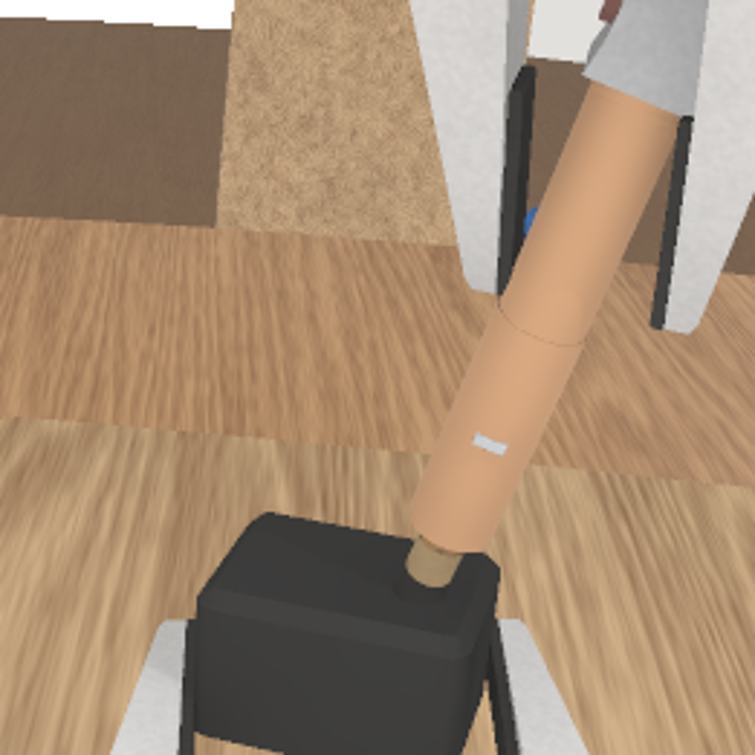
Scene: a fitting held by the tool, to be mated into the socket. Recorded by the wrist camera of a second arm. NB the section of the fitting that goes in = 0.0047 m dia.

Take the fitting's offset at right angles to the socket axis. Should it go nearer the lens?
Yes
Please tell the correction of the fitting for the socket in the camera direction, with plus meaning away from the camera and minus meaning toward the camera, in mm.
-2.1 mm
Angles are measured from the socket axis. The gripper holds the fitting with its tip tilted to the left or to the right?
The tip is tilted to the left.
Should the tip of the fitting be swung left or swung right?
It should be swung right.
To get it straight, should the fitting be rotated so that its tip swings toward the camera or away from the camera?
Toward the camera
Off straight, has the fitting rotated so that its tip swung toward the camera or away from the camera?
Away from the camera
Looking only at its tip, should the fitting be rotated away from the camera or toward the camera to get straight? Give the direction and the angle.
Toward the camera, 9.5°
